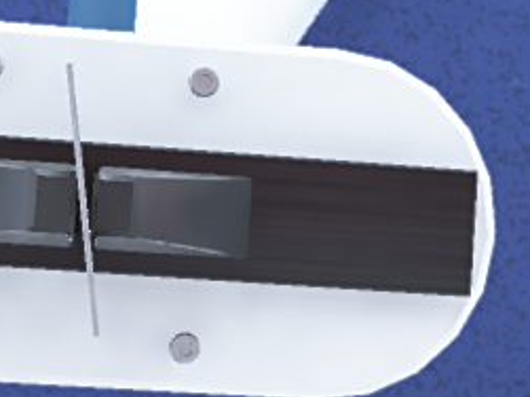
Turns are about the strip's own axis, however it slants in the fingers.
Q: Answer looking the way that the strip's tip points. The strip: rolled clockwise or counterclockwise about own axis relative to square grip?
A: clockwise

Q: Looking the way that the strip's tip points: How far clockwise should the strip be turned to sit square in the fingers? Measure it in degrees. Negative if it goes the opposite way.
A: -10.0

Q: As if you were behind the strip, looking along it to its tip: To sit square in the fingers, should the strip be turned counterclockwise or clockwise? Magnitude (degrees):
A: counterclockwise, 10.0°
